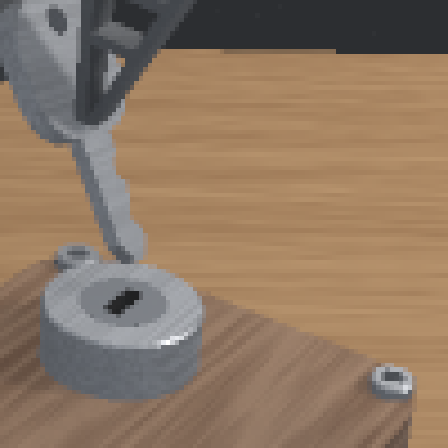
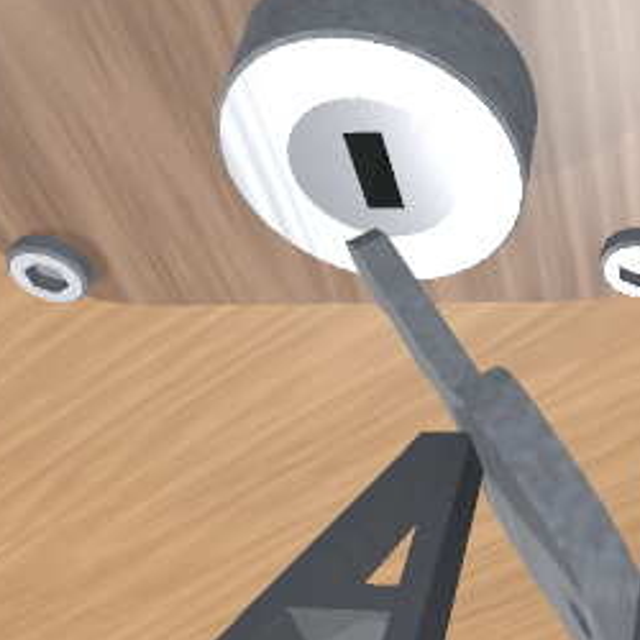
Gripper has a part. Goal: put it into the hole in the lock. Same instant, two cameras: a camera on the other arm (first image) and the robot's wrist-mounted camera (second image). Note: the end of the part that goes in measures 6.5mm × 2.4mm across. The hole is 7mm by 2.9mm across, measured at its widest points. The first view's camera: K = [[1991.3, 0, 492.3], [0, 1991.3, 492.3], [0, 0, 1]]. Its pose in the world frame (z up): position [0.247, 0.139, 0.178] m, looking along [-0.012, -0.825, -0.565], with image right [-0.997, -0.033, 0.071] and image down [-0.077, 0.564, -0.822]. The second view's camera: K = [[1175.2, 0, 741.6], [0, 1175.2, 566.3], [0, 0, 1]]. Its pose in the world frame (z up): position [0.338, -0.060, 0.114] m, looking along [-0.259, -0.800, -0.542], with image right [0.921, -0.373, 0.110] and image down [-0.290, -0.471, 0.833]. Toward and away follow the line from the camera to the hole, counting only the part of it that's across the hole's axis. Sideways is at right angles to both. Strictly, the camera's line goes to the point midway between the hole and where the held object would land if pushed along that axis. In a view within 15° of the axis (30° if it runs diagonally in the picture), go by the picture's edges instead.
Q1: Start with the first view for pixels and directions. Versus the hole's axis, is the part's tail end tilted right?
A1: no
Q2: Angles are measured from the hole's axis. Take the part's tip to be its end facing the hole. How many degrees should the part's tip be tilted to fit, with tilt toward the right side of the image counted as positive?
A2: -24°
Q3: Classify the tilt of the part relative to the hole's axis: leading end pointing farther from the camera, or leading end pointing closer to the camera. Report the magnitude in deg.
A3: 26° closer
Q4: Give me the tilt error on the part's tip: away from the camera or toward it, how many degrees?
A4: Toward the camera, 26°
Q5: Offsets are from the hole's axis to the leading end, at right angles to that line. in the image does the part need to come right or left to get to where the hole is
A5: left
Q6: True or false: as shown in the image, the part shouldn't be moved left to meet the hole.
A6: False
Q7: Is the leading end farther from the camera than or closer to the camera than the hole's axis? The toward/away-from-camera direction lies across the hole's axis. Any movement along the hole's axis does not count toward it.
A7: farther
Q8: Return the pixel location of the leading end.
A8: x=134, y=261
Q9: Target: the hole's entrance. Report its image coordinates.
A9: x=123, y=302
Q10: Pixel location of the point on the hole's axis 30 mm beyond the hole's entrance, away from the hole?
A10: x=136, y=110
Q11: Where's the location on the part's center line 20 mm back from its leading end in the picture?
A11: x=84, y=123
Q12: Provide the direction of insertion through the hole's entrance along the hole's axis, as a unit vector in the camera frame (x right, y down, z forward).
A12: [-0.17, 0.79, 0.59]
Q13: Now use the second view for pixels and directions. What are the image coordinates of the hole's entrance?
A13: x=374, y=171
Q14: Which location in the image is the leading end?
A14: x=363, y=243
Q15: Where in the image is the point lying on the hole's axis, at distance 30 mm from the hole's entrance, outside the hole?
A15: x=294, y=491
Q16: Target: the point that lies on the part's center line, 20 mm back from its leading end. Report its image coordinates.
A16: x=494, y=441
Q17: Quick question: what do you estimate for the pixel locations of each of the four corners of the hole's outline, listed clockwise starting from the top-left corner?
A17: x=342, y=132, x=381, y=131, x=405, y=208, x=368, y=208
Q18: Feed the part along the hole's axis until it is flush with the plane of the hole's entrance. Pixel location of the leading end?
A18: x=376, y=190
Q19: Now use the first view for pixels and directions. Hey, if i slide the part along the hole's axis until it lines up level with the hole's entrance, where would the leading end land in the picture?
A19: x=131, y=297
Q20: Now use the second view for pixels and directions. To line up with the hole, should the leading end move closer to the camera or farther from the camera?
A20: closer
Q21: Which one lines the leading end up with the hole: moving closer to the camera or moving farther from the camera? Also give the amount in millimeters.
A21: 1.7 mm closer
